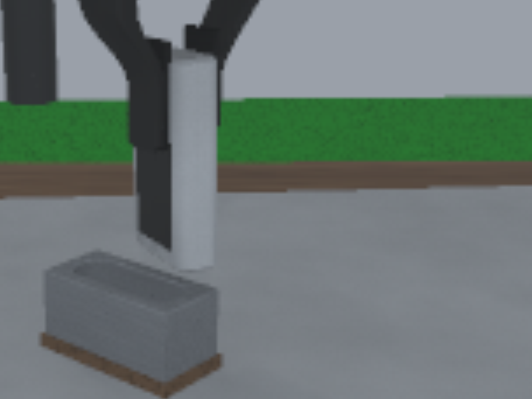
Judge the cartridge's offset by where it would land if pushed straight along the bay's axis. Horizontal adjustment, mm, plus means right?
-14 mm

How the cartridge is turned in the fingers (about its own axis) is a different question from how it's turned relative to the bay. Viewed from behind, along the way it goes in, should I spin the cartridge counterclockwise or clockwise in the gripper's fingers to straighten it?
counterclockwise

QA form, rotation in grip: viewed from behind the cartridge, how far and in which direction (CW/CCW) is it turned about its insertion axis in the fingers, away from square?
27° CW

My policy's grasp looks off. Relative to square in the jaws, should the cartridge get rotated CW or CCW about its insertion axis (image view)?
CCW

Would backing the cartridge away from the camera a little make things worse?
Yes

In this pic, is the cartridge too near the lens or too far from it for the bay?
Too far

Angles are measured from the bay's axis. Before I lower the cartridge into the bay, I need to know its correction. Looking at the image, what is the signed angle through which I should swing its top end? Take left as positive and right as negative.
-2°

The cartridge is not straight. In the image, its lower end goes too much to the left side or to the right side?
right

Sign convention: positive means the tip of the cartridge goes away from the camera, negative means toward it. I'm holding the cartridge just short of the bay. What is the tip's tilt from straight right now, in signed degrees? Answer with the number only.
-3

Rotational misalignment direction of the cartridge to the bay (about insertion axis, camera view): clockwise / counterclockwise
clockwise

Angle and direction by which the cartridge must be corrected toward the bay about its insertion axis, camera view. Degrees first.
25° counterclockwise
